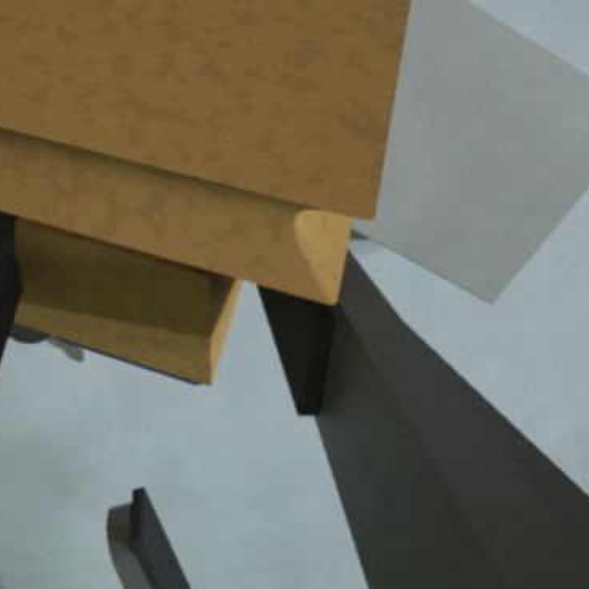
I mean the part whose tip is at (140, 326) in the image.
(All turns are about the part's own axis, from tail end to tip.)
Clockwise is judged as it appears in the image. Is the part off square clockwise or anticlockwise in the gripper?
Clockwise
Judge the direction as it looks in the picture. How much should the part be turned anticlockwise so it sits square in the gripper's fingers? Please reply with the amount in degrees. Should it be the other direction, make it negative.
+20
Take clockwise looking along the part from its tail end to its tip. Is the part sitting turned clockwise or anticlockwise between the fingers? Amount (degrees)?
Clockwise, 20°
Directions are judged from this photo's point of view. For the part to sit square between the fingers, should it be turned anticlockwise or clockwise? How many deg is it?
Anticlockwise, 20°
